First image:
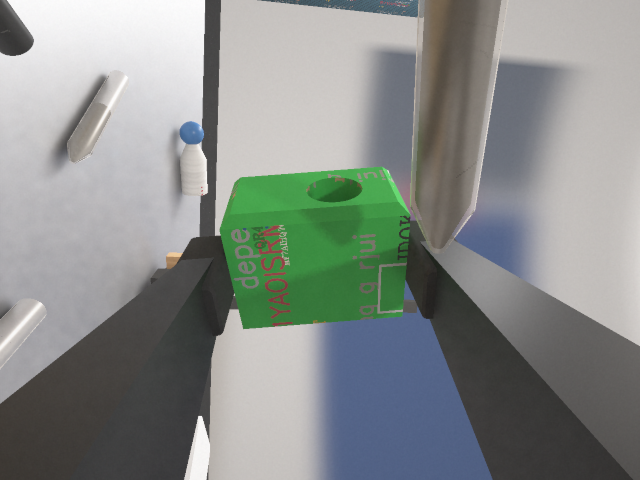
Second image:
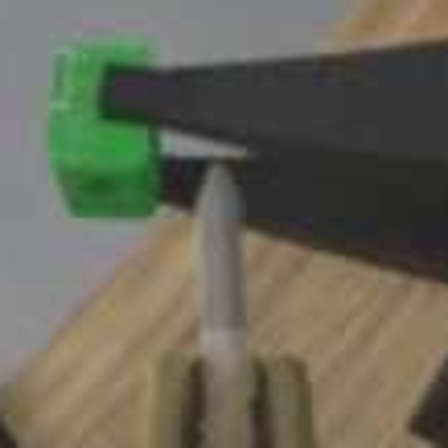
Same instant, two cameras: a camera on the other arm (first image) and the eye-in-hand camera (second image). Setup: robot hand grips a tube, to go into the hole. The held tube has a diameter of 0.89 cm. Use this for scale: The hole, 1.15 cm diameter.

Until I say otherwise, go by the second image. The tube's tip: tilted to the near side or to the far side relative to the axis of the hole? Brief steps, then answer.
If it were straight, the tube would be seen about 67° from end-on
It's seen about 70° from end-on
Its back end leans 70 - 67 = 3° to the far side, so its tip points to the near side
So: Near side
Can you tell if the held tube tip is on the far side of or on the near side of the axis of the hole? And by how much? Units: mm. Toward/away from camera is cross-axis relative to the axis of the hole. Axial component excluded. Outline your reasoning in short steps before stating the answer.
The second image: tip at (218, 166), hole at (107, 187)
The first image: tip at (437, 249), hole at (334, 189)
Let g be the gap along the axis, d the offset away from the second image's camera, and s the offset to the right in the second image
s ≈ 23.0 mm
In the second image it looks -5.8 mm out along the axis: 0.93 g + 0.36 d - 0.02 s = -5.8
In the first image it looks 15.5 mm across the axis (right is positive): -1.0 d = 15.5
Solving: g = 0.3 mm, d = -15.5 mm
So: 15.5 mm to the near side
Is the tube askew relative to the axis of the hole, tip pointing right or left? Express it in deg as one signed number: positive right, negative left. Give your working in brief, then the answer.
Tip at (218, 166)
50 mm back along its center line: (228, 406)
If it were straight, that would be at (217, 404)
The difference has a component of 11.7 px right
At about 5.43 px/mm, that's 11.7 / 5.43 = 2.2 mm
Its back end leans asin(2.2 / 50) = 3° that way, so its tip points left
So: -3
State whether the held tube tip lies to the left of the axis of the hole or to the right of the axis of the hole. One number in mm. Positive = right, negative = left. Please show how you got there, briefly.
Tip at (218, 166), hole at (107, 187)
Gap along the axis ≈ 0.2 mm
Pushed straight in, it lands at (218, 165)
Its miss has a component of 110.2 px right
Scale that way ≈ 4.79 px/mm
Offset = 110.2 / 4.79 = 23.0 mm
So: 23.0
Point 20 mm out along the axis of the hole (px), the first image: (329, 86)
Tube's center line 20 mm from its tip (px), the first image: (450, 120)
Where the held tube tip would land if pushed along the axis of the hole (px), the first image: (437, 250)
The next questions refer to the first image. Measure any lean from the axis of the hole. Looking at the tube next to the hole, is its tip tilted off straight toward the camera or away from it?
Its tip is tilted off away from the camera.
